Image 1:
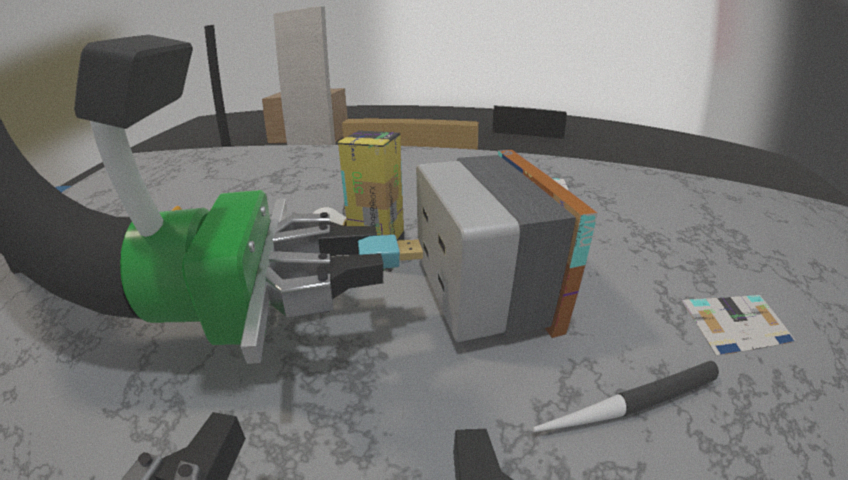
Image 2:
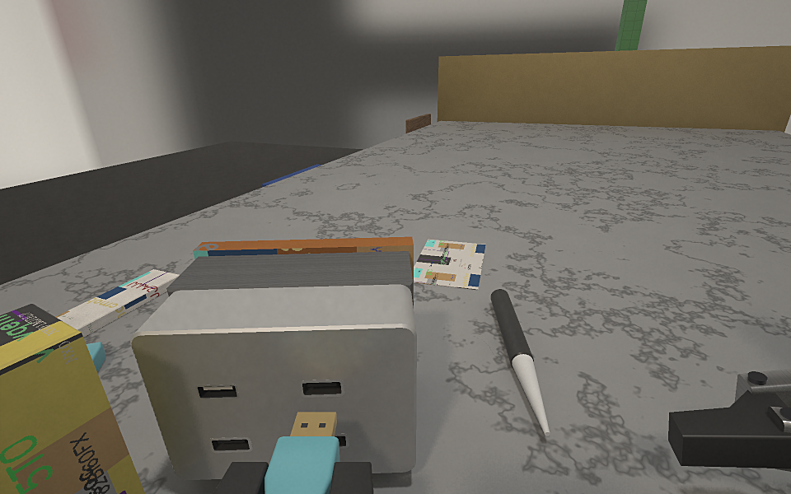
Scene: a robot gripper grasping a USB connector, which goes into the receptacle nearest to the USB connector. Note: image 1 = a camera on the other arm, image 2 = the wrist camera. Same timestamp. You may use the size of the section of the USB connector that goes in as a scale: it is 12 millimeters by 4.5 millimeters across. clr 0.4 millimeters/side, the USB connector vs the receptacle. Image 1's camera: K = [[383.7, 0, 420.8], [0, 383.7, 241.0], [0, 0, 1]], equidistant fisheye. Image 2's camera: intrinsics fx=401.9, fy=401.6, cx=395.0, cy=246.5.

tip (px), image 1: [420, 249]
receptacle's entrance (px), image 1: [441, 244]
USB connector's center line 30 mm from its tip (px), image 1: [361, 253]
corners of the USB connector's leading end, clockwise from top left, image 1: [418, 239], [423, 251], [422, 259], [418, 246]
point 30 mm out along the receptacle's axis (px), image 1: [383, 252]
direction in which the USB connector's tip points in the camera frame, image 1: [0.98, -0.07, 0.20]
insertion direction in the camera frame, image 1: [0.97, -0.13, 0.19]
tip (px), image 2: [317, 417]
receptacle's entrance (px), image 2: [322, 388]
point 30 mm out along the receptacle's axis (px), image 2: [306, 469]
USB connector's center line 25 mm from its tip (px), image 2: [299, 490]
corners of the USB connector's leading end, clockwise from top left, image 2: [297, 411], [336, 411], [337, 422], [298, 422]
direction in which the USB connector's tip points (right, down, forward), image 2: [0.00, -0.34, 0.94]
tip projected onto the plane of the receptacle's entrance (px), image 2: [322, 390]
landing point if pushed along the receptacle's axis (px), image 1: [441, 246]

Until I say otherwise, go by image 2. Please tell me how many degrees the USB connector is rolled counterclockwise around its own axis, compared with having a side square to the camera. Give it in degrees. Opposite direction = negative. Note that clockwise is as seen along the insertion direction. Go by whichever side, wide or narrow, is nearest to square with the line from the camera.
15

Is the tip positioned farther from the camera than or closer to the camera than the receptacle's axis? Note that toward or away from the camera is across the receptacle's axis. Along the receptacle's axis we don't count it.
farther

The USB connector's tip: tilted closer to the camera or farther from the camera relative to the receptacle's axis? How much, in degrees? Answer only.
farther, 3°

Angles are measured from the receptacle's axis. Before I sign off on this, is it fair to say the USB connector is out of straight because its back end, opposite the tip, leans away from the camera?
No

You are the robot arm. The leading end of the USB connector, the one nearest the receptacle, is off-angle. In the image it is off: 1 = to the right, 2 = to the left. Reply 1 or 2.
1

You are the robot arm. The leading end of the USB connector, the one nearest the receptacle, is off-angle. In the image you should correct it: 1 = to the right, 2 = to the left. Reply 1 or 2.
2
